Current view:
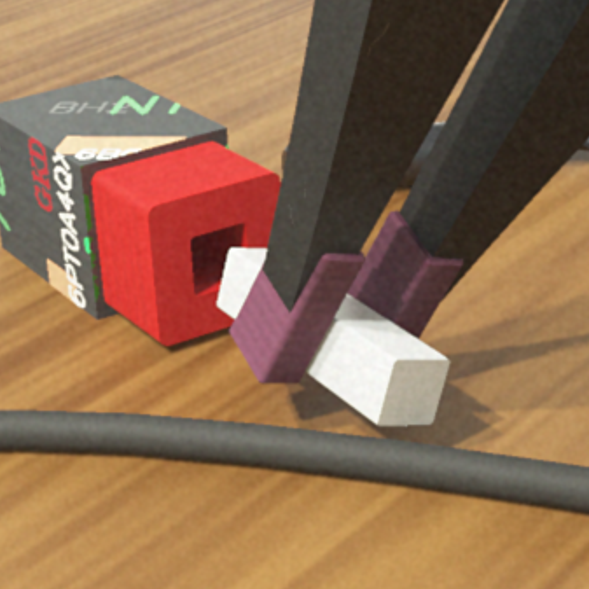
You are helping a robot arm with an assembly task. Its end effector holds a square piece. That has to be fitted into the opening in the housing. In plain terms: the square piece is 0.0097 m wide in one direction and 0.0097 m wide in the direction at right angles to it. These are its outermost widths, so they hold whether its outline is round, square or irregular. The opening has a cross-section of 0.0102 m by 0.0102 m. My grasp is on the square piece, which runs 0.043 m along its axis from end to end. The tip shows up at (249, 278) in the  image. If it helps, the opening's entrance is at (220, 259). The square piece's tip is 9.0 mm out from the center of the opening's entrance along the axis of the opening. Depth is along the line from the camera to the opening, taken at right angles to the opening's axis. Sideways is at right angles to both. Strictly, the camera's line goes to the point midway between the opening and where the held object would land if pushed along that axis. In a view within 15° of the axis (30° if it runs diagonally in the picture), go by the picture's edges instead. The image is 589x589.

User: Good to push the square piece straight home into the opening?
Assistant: No. Twist the square piece 17.5° anticlockwise, as seen from its back end. Then push it straight in.
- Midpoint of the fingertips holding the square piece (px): (311, 357)
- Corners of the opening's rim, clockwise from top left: (189, 237), (245, 221), (249, 280), (194, 297)
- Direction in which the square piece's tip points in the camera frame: [-0.48, -0.39, 0.78]
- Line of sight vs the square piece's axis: 38.9°
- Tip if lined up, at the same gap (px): (249, 277)
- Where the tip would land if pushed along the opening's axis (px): (220, 260)
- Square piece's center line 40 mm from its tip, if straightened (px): (403, 372)
